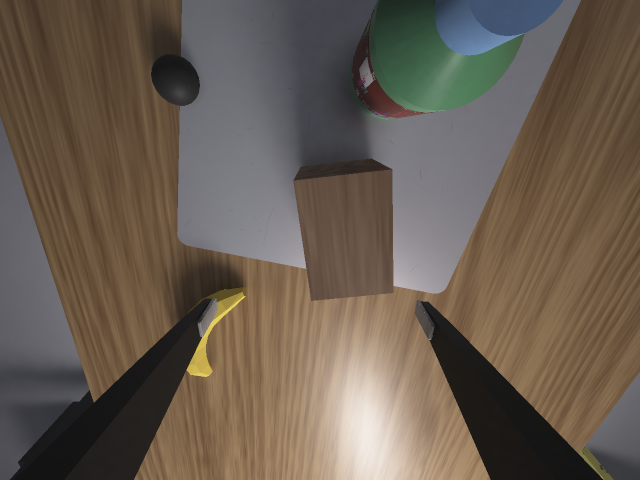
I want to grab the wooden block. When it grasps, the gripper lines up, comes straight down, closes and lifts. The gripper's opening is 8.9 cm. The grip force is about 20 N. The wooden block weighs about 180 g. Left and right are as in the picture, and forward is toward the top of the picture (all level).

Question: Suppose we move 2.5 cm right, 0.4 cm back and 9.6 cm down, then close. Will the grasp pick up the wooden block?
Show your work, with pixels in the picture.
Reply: Open fingertips: (292, 234) and (405, 236)
Their height above the table: 2.3 cm
Way in: clear.
The fingers overlap it by 4.1 cm from their tips.
Width at the pads: 5.8 cm
Once gripped, the pads press on it about 10° from head-on.
Weight: about 180 g
Center of mass: (343, 225), 1.2 cm horizontally from the middle of where it's gripped
The pads can hold that.
Answer: Yes

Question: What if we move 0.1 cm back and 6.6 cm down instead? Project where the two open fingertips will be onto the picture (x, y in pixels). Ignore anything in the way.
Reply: (252, 246) and (382, 248)

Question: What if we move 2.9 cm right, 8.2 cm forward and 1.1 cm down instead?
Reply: (273, 99) and (513, 104)
